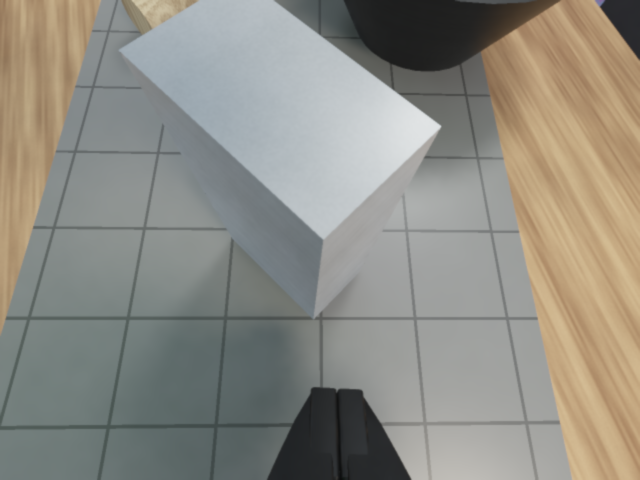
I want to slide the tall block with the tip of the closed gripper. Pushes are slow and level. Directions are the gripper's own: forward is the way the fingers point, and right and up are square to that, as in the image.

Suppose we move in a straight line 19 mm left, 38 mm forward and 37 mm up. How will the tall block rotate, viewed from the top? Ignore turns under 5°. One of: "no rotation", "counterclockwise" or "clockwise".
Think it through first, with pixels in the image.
The push goes from [336, 395] to [292, 240].
In the image, it goes mostly up.
The center of mass is at [289, 207]. Projected to the push's height, it's at [290, 218].
The push's line passes through the center of mass.
Pushing up, through the center of mass, slides it with almost no turn.
Answer: no rotation
